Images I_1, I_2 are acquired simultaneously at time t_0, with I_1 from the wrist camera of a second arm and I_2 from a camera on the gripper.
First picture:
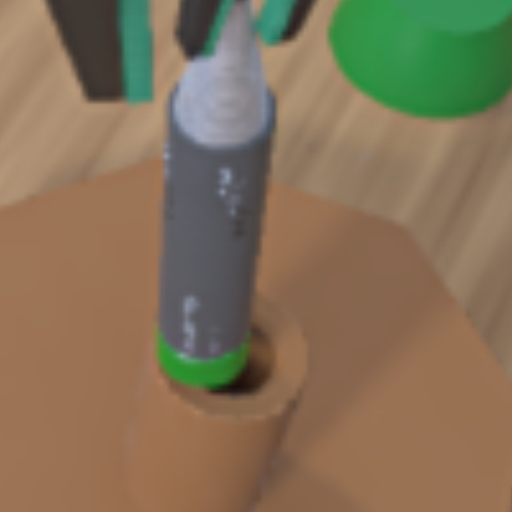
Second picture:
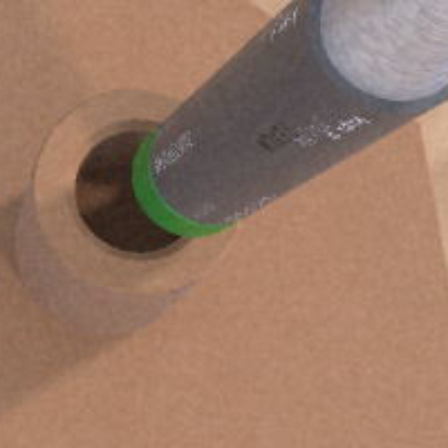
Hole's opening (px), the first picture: (230, 351)
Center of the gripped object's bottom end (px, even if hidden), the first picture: (201, 350)
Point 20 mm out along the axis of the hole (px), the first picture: (250, 286)
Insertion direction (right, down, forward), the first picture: [-0.04, 0.54, 0.84]
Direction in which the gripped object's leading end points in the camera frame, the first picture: [0.07, 0.53, 0.84]
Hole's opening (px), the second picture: (138, 189)
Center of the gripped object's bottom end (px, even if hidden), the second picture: (189, 179)
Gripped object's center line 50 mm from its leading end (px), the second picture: (329, 75)
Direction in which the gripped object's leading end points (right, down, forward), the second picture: [-0.06, 0.21, 0.98]
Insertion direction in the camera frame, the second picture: [0.05, 0.23, 0.97]
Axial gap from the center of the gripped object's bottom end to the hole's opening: 3 mm
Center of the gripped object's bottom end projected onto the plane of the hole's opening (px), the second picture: (185, 185)
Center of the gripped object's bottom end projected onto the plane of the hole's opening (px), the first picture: (198, 361)
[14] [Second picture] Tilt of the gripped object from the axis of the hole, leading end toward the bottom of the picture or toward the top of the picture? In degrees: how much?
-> Up, 1.2°
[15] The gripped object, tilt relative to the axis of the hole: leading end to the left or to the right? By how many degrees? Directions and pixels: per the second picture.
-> Left, 6.3°
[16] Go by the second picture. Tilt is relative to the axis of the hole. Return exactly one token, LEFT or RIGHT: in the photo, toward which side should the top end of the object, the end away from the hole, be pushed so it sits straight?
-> LEFT
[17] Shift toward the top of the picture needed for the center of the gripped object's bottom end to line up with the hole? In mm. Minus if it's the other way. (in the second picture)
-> 0
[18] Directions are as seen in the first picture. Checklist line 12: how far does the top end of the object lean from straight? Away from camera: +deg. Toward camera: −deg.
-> -2.7°
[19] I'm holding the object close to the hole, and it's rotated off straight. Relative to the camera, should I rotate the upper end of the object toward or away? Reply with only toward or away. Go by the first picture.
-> away
